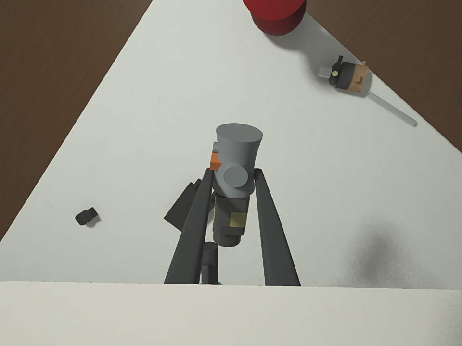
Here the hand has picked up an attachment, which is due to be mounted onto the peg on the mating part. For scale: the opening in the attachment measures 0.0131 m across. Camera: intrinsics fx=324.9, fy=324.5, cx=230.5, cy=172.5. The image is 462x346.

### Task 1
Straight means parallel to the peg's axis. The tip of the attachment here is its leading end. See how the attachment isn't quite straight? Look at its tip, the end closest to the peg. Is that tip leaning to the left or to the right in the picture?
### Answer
Left
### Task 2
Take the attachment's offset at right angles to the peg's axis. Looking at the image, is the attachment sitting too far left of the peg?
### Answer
No
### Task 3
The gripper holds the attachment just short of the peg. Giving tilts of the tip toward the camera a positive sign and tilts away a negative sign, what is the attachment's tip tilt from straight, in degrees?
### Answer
-10°
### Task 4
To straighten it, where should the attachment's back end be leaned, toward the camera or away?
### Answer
It should be leaned away from the camera.
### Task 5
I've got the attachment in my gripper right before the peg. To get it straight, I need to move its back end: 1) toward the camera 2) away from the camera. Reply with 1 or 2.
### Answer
2
